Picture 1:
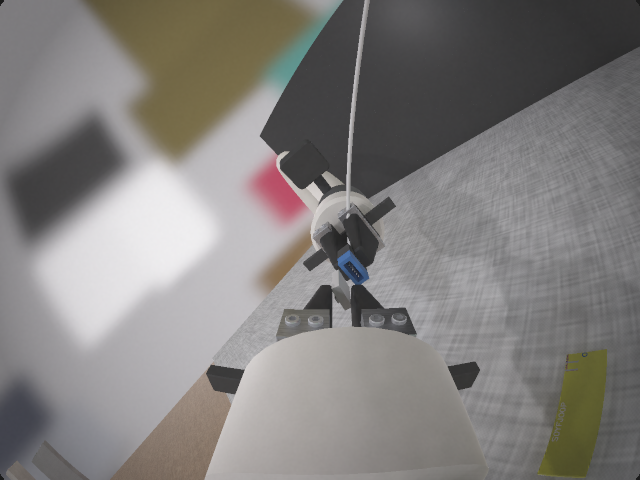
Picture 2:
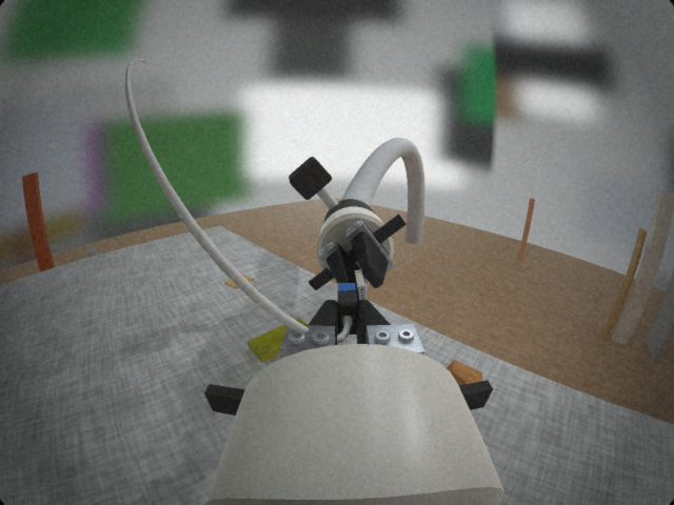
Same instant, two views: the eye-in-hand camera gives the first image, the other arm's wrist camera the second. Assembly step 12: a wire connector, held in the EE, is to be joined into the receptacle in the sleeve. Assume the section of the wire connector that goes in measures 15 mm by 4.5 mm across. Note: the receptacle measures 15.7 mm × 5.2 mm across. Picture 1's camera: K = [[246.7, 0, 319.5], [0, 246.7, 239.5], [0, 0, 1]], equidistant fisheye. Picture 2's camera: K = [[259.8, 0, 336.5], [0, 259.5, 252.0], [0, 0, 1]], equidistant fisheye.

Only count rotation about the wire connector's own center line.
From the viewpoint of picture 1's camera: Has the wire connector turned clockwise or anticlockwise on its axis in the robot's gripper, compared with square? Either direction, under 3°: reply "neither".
anticlockwise
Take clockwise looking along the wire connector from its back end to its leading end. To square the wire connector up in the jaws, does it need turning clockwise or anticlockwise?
clockwise
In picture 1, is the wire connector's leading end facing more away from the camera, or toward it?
away
